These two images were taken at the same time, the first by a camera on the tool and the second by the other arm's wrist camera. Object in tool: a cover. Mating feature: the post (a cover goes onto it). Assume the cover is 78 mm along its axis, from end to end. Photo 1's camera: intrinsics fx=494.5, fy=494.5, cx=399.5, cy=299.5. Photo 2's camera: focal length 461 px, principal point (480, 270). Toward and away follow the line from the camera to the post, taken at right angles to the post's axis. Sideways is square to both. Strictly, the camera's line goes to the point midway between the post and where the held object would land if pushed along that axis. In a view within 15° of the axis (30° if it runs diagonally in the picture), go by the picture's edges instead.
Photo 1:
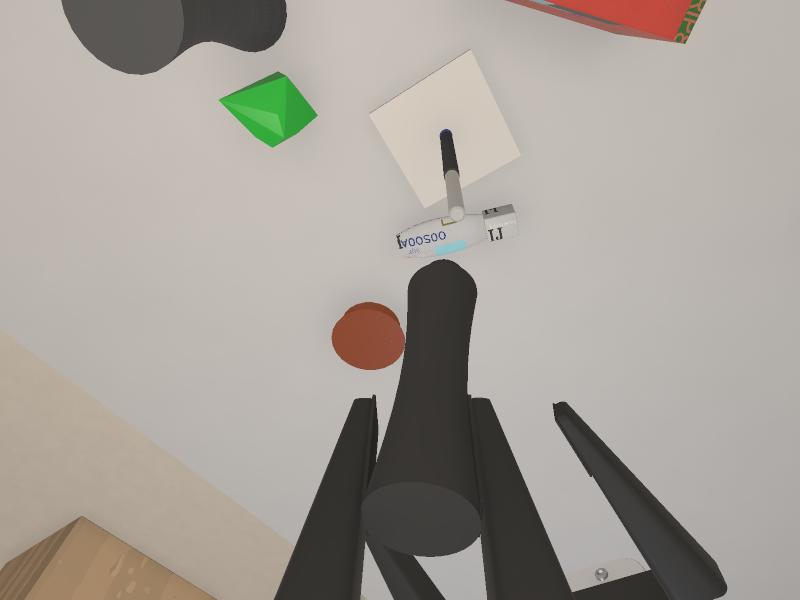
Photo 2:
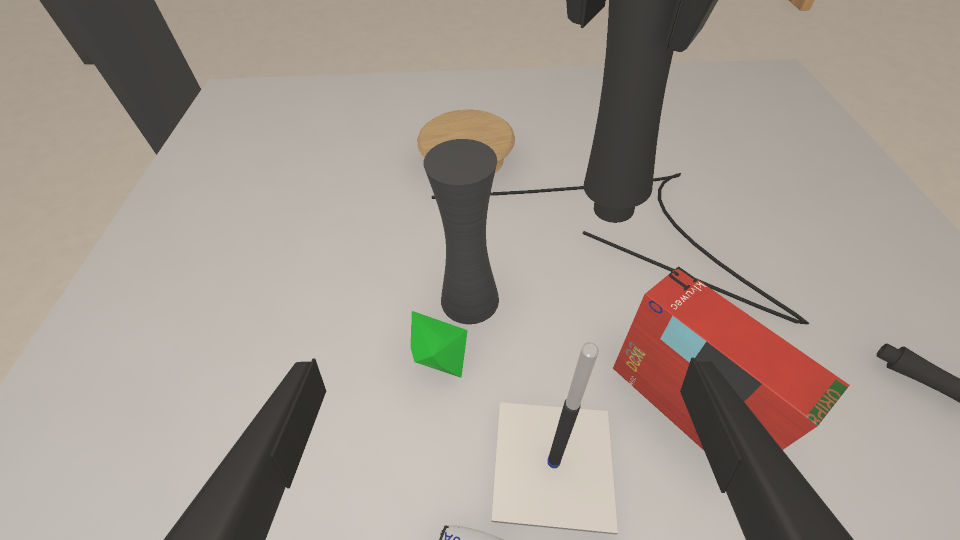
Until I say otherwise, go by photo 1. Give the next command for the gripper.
Tilt the cover's back end 4 degrees right, pivoting on its leading end. Shift the cover 6.7 mm right and 7.5 mm to the far side. Then guide it straight on.
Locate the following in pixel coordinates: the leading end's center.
(443, 276)
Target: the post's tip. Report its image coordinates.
(457, 214)
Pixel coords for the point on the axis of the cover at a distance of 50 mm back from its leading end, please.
(431, 398)
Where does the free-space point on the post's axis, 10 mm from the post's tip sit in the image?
(458, 224)
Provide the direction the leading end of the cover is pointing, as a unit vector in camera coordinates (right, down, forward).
[0.12, -0.53, 0.84]
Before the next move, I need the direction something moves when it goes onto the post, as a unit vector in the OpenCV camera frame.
[0.05, -0.51, 0.86]
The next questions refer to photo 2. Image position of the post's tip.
(590, 348)
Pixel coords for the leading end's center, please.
(613, 209)
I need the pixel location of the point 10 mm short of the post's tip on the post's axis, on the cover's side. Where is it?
(594, 335)
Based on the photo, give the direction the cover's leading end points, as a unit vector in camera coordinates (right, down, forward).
[0.10, 0.64, 0.76]
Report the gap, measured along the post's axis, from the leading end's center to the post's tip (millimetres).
66.7 mm
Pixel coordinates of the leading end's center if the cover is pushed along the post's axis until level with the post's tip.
(581, 328)
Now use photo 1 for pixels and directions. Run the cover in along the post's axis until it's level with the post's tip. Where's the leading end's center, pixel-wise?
(439, 199)
